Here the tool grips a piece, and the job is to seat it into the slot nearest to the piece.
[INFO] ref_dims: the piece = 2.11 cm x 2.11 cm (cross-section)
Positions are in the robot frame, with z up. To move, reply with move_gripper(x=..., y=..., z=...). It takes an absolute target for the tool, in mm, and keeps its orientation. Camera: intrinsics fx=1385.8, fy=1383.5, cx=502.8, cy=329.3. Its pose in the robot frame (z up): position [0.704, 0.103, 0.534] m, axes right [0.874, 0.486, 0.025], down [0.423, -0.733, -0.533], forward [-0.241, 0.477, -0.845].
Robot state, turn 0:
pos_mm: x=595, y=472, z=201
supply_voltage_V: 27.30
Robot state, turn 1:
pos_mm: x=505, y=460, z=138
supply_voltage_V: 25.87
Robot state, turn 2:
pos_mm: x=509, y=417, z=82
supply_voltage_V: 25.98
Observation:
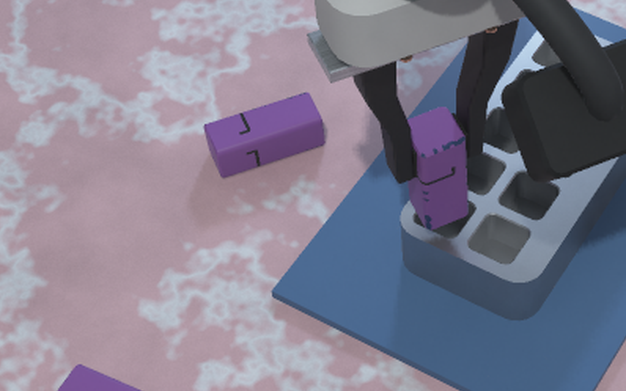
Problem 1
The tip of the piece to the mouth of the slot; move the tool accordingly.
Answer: move_gripper(x=509, y=422, z=72)
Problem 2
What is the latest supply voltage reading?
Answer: 25.98 V
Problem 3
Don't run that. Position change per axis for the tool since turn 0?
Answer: x=-86, y=-55, z=-119
